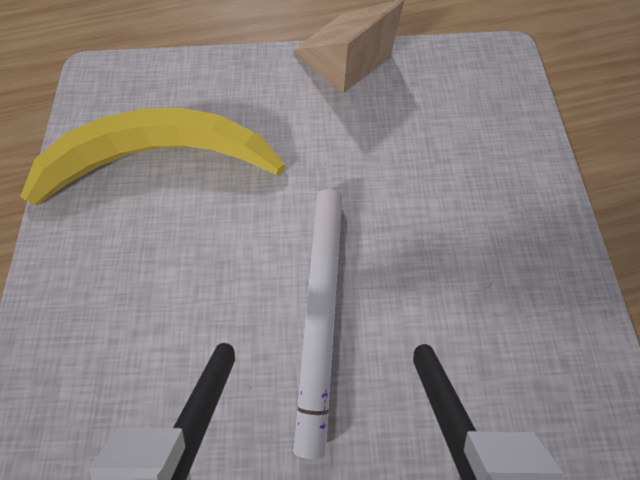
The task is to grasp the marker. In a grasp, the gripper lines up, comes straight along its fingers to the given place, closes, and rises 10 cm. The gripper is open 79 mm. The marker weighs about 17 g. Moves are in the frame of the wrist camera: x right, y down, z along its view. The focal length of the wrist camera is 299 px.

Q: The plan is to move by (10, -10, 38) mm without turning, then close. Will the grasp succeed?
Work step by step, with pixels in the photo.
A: Open fingertips: (270, 310) and (409, 311)
Their height above the table: 5 mm
Way in: clear.
The fingers overlap it by 18 mm from their tips.
Width at the pads: 15 mm
Once gripped, the pads press on it head-on.
Weight: about 17 g
Center of mass: (320, 307)
The pads can hold that.
Answer: Yes
